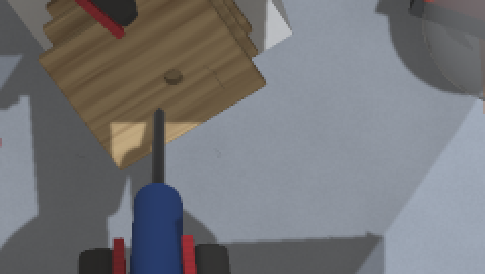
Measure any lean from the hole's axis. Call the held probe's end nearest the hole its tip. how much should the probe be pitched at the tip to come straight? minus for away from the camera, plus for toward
+5°
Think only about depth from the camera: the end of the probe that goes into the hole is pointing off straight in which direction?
Away from the camera
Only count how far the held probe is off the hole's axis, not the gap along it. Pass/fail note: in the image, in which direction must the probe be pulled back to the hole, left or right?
Right
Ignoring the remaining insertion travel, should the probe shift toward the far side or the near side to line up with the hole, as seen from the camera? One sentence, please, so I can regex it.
It should shift toward the near side.
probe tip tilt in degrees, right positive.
2
